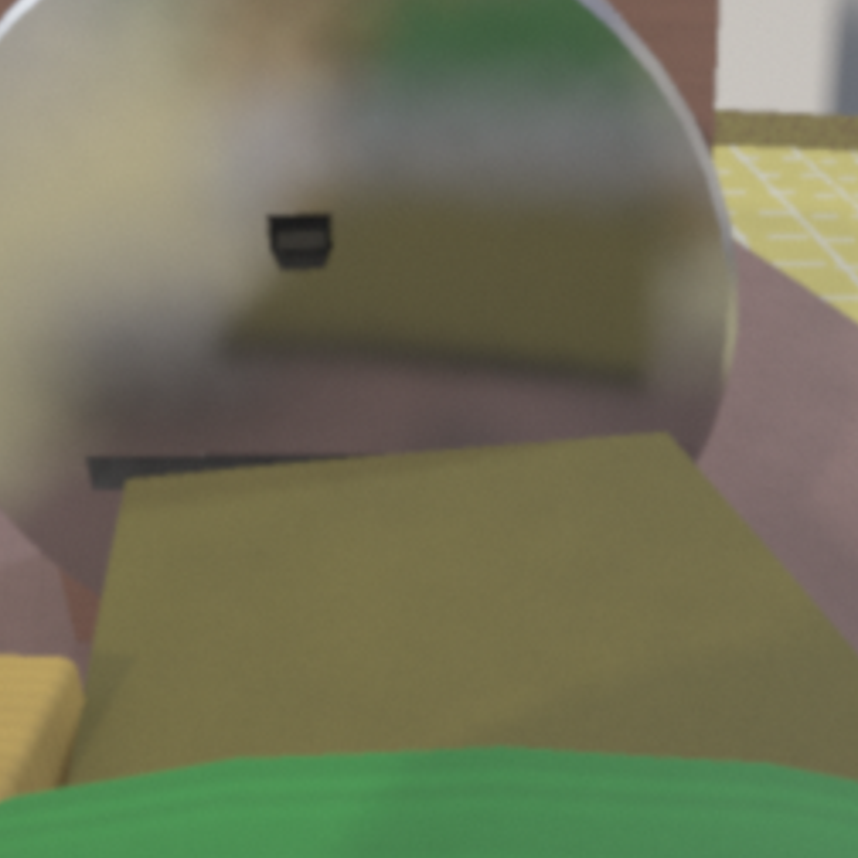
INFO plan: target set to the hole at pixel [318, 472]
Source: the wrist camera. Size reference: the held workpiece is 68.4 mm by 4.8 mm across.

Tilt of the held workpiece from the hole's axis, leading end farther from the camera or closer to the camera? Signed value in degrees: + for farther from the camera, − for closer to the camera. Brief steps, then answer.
Leading end at (403, 470)
50 mm back along its center line: (476, 695)
If it were straight, that would be at (361, 744)
The difference has a component of 61.4 px closer to the camera
At about 8.55 px/mm, that's 61.4 / 8.55 = 7.2 mm
Its tail end leans asin(7.2 / 50) = 8° that way, so its leading end points farther from the camera
Answer: +8
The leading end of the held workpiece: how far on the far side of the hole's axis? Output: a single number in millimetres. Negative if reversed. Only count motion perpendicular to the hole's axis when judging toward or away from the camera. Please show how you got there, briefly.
Leading end at (403, 470), hole at (318, 472)
Gap along the axis ≈ 17.2 mm
Pushed straight in, it lands at (412, 409)
Its miss has a component of 81.4 px closer to the camera
Scale that way ≈ 6.3 px/mm
Offset = 81.4 / 6.3 = 12.9 mm
Answer: -12.9
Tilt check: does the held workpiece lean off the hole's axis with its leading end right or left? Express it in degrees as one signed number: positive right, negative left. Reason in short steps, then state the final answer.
Leading end at (403, 470)
50 mm back along its center line: (476, 695)
If it were straight, that would be at (361, 744)
The difference has a component of 98.1 px right
At about 11.3 px/mm, that's 98.1 / 11.3 = 8.7 mm
Its tail end leans asin(8.7 / 50) = 10° that way, so its leading end points left
Answer: -10
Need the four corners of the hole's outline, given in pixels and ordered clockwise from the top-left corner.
(85, 456), (564, 455), (562, 490), (91, 490)
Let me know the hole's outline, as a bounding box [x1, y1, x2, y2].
[85, 455, 564, 490]
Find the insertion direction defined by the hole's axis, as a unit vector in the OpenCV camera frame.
[0.04, -0.54, 0.84]
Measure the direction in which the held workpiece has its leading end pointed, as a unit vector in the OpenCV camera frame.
[-0.16, -0.44, 0.88]
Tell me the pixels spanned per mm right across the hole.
7.0
